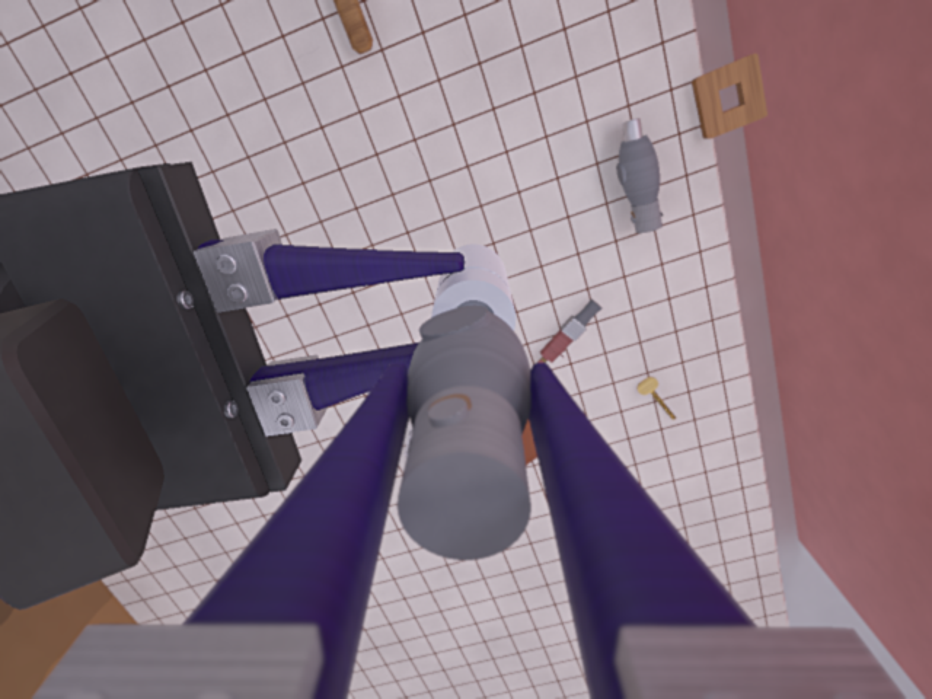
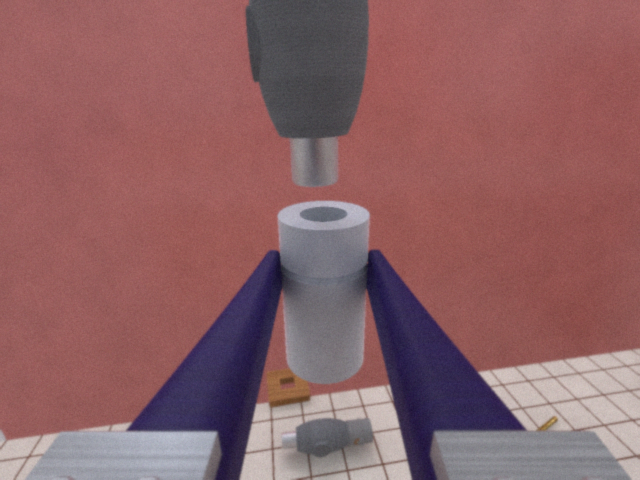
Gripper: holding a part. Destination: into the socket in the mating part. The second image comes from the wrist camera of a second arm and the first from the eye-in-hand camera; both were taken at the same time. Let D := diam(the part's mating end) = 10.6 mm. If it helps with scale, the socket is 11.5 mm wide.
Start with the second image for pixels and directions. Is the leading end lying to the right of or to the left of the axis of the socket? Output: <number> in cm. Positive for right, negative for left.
-0.18
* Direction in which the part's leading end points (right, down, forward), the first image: [0.03, -0.38, 0.92]
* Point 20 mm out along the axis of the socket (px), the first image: (473, 352)
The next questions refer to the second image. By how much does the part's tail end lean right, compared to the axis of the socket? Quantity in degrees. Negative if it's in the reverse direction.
-1
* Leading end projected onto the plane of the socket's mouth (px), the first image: (472, 314)
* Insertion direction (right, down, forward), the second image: [0.01, 0.92, 0.38]
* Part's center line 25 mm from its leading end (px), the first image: (470, 369)
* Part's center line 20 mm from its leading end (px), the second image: (311, 86)
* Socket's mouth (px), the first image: (473, 321)
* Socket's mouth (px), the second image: (323, 213)
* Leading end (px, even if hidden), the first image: (472, 325)
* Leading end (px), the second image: (315, 181)
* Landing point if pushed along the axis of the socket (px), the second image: (316, 213)
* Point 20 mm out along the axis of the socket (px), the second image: (322, 125)
